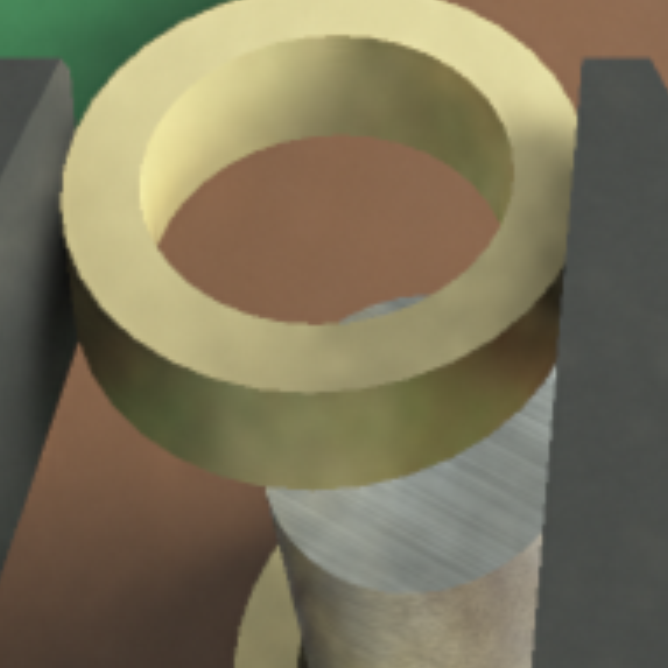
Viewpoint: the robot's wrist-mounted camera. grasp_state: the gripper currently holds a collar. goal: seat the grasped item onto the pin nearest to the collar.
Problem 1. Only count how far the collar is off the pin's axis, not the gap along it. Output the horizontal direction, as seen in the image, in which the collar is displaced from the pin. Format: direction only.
left
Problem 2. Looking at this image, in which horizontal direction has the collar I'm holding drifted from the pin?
To the left.
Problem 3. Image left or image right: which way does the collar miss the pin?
Image left
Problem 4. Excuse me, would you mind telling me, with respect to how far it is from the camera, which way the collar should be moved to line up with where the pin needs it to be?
Nearer the camera
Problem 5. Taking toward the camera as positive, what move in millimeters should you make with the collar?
6.0 mm
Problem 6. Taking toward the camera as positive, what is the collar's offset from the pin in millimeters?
-6.0 mm
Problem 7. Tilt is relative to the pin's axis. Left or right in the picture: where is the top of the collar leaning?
Right
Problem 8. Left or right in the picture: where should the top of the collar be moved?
Left
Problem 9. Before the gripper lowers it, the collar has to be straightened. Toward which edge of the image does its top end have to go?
Left
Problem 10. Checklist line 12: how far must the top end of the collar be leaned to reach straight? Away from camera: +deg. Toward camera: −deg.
-7°
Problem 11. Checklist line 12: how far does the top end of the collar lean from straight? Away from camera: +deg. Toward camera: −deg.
7°
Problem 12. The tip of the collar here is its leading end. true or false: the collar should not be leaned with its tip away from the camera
false
